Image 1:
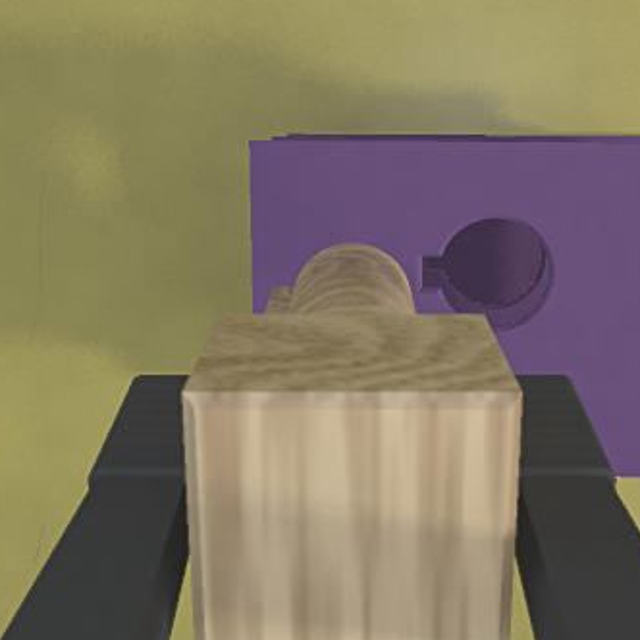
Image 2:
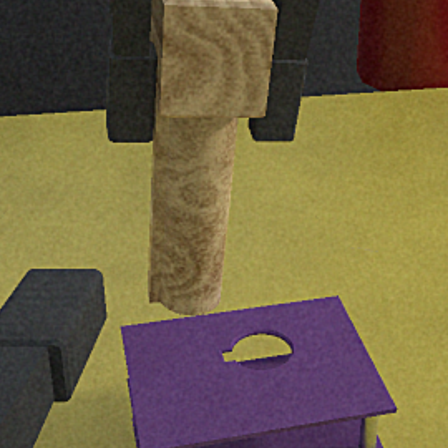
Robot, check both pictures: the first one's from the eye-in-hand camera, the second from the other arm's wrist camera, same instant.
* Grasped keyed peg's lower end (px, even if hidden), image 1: (352, 301)
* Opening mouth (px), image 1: (493, 273)
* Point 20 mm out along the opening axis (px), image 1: (495, 293)
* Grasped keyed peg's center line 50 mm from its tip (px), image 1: (352, 403)
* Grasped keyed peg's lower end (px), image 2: (189, 297)
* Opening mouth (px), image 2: (261, 348)
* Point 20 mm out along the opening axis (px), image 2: (261, 294)
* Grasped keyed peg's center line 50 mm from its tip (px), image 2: (201, 134)
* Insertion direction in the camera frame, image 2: [-0.01, 0.81, 0.59]
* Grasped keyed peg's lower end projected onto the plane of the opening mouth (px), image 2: (193, 361)
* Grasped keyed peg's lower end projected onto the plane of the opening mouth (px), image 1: (366, 277)
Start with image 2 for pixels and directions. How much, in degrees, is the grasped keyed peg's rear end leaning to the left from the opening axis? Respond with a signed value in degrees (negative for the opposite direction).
-6
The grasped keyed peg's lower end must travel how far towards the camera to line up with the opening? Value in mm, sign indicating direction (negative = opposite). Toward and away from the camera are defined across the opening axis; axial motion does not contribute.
-4.6
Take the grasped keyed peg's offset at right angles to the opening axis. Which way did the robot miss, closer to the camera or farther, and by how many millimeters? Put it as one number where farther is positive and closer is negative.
-4.6 mm
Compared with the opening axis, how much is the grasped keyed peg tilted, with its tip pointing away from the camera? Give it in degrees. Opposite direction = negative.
2
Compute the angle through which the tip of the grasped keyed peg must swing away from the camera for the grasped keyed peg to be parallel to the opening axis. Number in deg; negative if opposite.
-2
